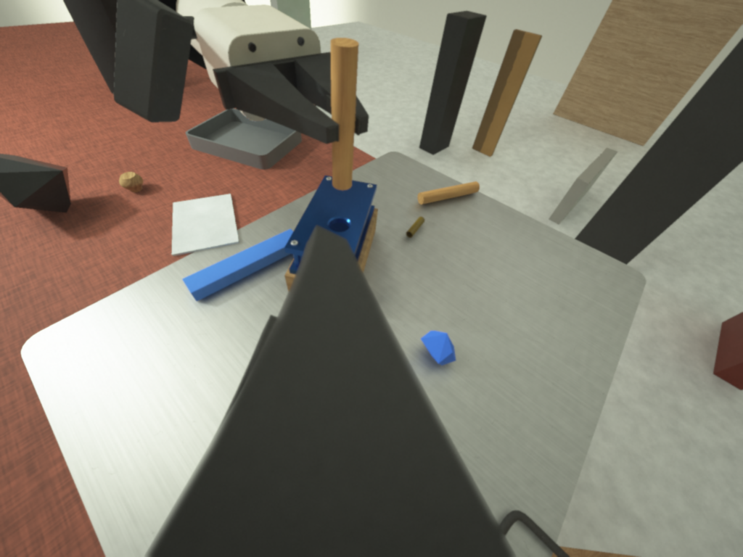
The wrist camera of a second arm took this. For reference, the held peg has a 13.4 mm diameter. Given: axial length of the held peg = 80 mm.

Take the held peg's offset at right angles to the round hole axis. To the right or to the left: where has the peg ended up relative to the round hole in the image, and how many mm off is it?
To the right, 2.2 mm
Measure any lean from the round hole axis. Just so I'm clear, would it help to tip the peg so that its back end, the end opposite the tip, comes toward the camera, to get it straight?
No
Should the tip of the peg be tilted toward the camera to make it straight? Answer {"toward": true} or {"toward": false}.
{"toward": true}
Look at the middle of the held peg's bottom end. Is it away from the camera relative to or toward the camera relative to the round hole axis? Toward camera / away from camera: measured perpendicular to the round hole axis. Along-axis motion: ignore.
Away
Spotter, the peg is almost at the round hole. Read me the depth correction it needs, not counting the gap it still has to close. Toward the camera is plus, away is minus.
+2.6 mm
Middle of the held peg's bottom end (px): [342, 184]
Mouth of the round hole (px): [339, 224]
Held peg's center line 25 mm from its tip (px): [342, 150]
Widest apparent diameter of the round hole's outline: 21 px
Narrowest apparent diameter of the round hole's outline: 14 px
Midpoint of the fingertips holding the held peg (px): [349, 130]
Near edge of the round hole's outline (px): [339, 231]
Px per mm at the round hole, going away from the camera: 0.9
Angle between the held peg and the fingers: 90°
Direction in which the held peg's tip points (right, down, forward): [-0.08, 0.60, 0.80]
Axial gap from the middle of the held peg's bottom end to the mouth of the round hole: 33.7 mm
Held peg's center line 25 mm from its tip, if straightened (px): [342, 149]
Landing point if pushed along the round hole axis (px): [342, 221]
